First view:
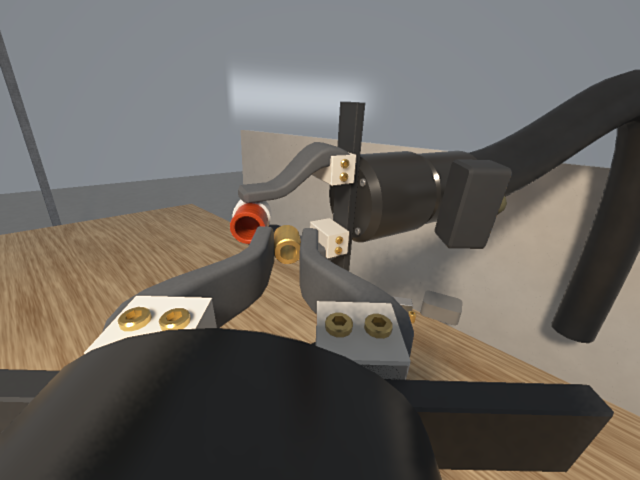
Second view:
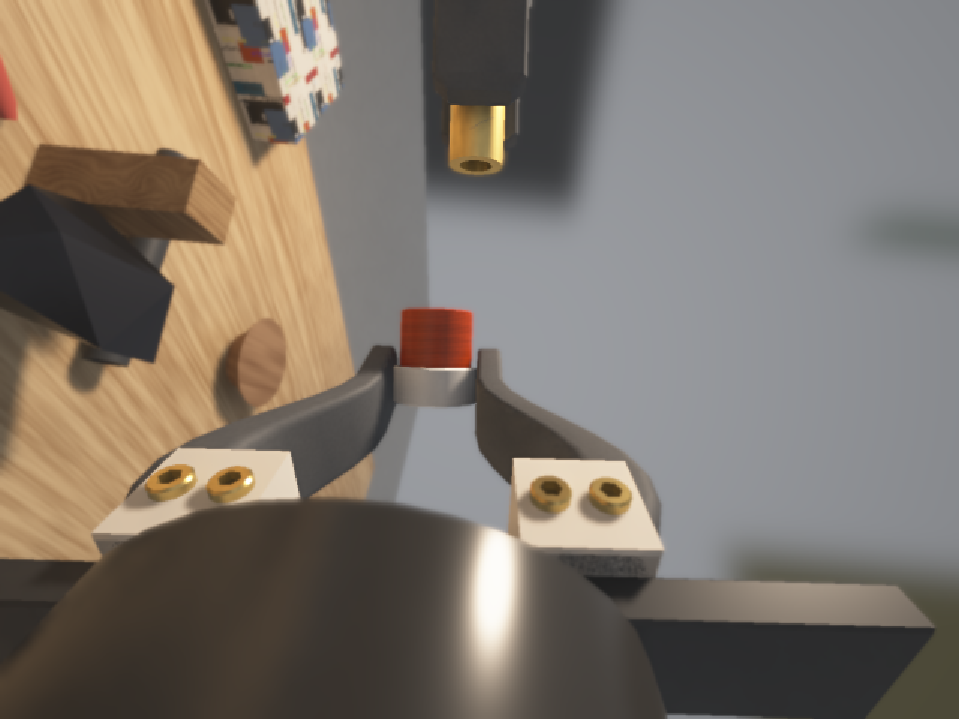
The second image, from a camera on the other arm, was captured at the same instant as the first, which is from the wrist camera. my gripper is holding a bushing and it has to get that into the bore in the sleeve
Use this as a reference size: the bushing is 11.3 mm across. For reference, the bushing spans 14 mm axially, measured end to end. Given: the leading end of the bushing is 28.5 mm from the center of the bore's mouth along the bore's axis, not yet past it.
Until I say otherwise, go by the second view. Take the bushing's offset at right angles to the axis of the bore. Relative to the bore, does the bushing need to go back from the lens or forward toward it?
Back from the lens, 22.6 mm.
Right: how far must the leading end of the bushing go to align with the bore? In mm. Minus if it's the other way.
-8.0
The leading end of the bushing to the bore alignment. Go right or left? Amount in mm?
left, 8.0 mm
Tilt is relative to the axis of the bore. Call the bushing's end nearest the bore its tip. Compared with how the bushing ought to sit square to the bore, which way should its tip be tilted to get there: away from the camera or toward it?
Toward it
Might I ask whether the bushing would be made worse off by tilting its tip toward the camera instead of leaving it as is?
No
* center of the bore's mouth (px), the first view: [247, 228]
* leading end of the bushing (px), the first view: [286, 236]
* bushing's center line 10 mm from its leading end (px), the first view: [287, 247]
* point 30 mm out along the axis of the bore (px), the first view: [236, 257]
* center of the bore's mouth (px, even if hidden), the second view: [437, 311]
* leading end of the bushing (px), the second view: [475, 166]
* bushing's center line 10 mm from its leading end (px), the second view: [477, 115]
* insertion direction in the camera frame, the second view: [-0.03, 1.00, 0.02]
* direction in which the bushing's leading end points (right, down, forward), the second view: [-0.03, 0.99, 0.10]
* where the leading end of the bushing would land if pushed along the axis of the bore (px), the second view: [471, 302]
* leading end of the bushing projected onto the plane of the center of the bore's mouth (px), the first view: [288, 212]
